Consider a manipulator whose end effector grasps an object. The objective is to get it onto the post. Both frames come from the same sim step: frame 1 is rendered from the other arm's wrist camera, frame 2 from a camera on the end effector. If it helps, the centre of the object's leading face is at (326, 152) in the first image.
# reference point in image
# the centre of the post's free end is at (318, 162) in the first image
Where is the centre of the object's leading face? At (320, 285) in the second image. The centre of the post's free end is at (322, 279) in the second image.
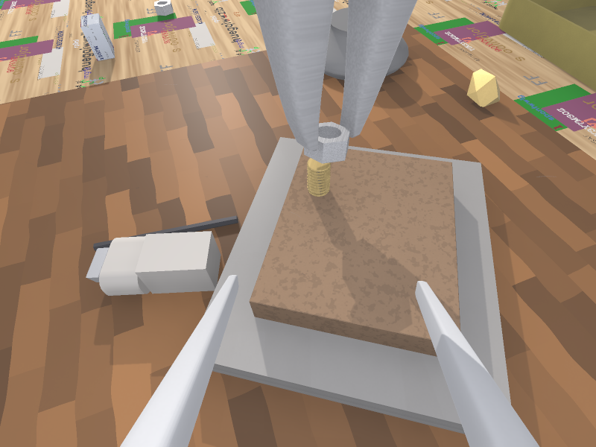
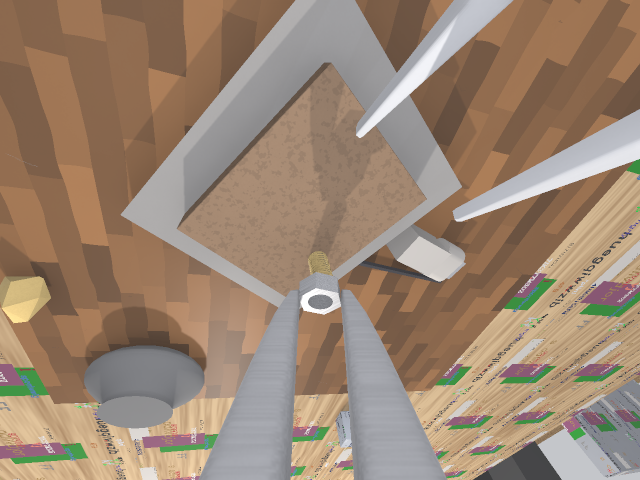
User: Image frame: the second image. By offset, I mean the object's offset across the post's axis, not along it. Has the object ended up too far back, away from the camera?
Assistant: No
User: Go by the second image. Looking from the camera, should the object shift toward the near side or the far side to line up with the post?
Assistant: Far side
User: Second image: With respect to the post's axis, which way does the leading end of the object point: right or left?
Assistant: Right
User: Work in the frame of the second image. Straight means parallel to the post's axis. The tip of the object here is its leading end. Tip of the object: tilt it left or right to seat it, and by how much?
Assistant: Left by 10°
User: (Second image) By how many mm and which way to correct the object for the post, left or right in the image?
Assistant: 2.1 mm right
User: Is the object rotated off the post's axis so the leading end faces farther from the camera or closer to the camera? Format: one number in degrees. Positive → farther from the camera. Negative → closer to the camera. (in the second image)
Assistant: -5
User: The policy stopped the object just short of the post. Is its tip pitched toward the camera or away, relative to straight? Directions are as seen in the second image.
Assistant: Its tip is pitched toward the camera.
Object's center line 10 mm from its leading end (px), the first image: (327, 132)
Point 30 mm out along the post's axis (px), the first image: (319, 108)
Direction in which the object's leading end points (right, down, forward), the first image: [-0.03, 0.75, 0.66]
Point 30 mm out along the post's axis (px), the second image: (334, 324)
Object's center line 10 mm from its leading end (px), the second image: (320, 301)
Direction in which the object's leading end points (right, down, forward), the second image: [0.00, -0.66, 0.75]
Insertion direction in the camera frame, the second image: [-0.15, -0.56, 0.81]
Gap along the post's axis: 6.8 mm
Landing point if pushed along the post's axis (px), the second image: (318, 276)
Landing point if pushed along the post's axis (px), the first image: (325, 163)
